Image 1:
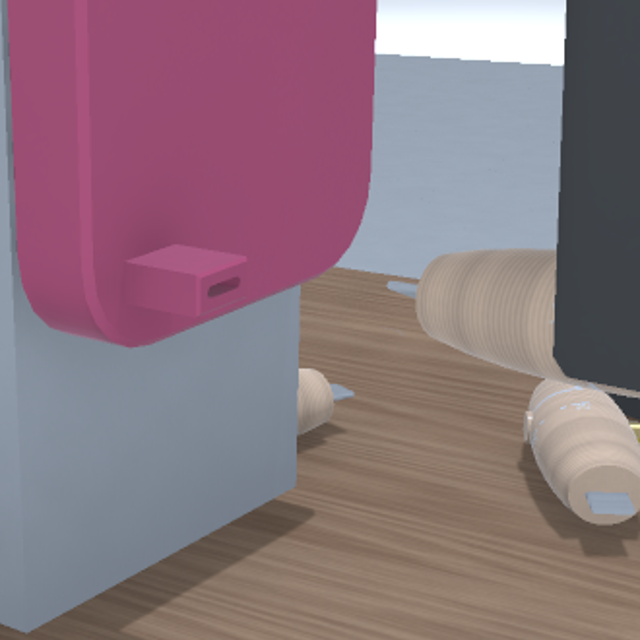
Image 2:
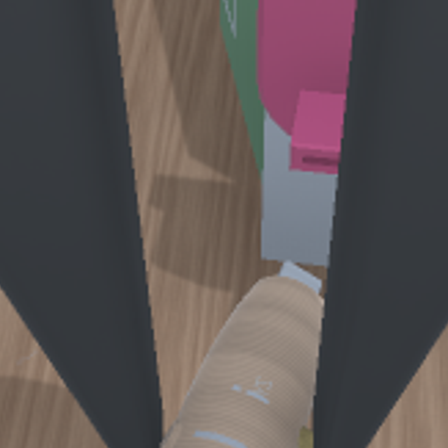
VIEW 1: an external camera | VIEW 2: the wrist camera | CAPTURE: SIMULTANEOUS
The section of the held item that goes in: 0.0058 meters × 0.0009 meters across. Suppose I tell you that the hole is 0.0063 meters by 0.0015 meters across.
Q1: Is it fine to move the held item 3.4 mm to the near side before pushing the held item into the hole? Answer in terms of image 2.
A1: Not yet. That move goes the wrong way. Tilt the held item's rear end 9° right and 3° to the far side, pivoting on its tip. Twist it 24° counterclockwise, as seen from its rear end. Shift the held item 3.4 mm to the far side. Then guide it straight in.

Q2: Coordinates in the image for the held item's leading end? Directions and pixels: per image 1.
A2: (403, 289)

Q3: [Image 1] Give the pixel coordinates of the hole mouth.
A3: (224, 287)

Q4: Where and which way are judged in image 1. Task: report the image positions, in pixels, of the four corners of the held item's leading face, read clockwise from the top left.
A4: (388, 279), (419, 291), (417, 299), (385, 288)

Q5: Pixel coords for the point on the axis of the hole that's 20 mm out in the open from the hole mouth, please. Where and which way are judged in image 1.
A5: (376, 315)

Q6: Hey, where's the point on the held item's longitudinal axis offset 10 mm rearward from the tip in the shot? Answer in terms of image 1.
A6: (481, 302)

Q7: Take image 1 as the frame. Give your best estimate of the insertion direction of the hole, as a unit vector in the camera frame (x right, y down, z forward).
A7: [-0.74, -0.21, 0.63]

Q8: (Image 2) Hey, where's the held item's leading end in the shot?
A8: (303, 272)

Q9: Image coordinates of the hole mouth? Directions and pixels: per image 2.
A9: (324, 161)

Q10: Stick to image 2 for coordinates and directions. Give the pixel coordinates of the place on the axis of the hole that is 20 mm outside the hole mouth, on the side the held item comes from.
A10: (305, 271)

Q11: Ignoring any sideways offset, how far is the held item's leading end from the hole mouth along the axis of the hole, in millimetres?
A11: 23.1 mm

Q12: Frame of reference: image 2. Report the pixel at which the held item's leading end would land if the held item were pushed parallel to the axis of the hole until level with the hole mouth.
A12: (325, 143)

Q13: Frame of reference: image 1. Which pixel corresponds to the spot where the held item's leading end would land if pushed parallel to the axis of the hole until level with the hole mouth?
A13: (223, 258)

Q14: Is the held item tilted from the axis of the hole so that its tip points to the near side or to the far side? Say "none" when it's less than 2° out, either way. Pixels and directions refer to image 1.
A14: Far side

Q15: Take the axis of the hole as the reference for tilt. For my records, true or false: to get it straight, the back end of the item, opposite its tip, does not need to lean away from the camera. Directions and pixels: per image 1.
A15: False
